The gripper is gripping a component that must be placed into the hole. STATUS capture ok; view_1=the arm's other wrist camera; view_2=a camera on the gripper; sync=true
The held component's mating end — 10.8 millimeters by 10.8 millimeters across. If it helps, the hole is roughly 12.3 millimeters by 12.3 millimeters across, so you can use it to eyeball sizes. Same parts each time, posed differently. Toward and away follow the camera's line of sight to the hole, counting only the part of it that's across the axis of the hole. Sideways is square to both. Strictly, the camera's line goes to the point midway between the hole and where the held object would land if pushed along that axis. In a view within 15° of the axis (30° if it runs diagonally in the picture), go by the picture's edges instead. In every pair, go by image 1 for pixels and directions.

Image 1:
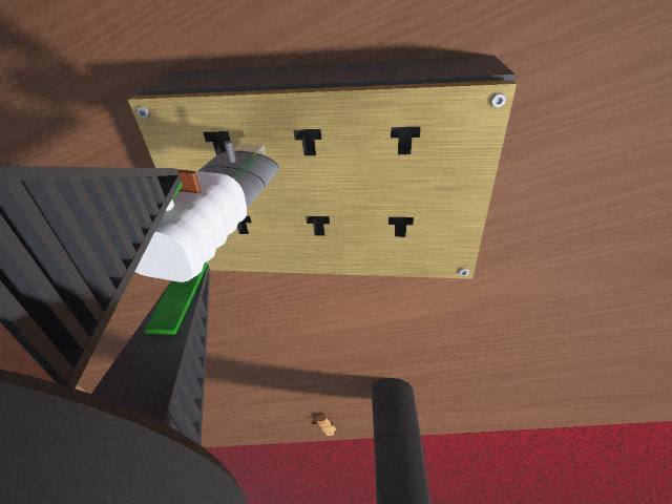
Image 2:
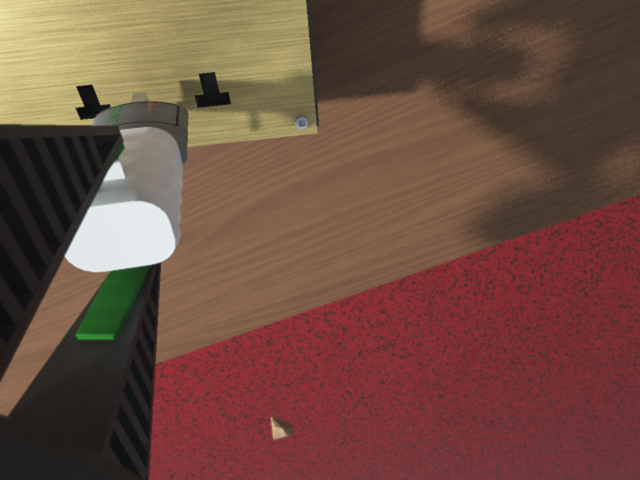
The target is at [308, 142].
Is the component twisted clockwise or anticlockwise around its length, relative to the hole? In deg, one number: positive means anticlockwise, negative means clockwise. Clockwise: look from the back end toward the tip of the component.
-2.8

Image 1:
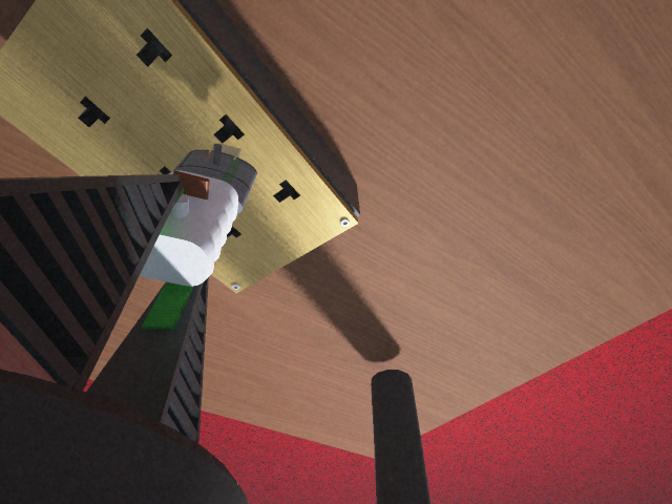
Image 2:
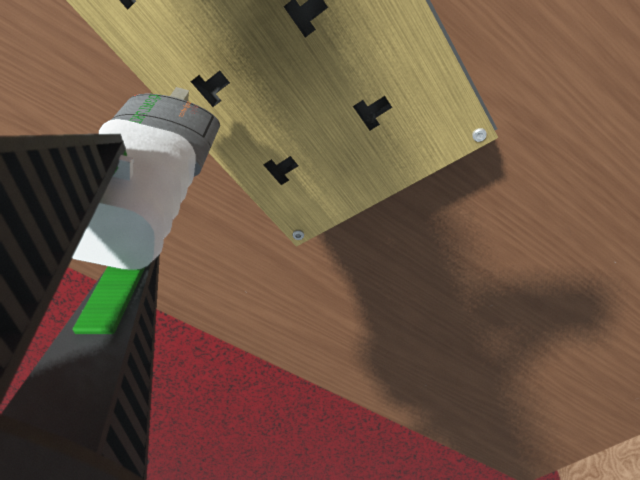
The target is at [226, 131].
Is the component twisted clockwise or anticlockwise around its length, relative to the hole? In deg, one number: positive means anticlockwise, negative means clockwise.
38.7

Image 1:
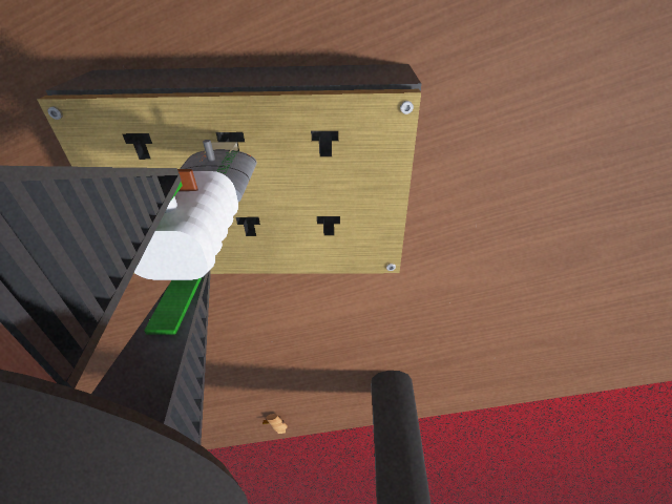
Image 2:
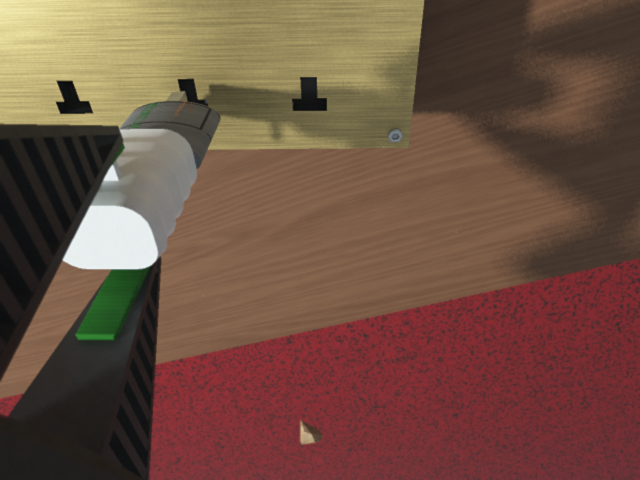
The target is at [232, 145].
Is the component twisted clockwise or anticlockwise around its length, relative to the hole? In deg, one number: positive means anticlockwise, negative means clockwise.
0.0
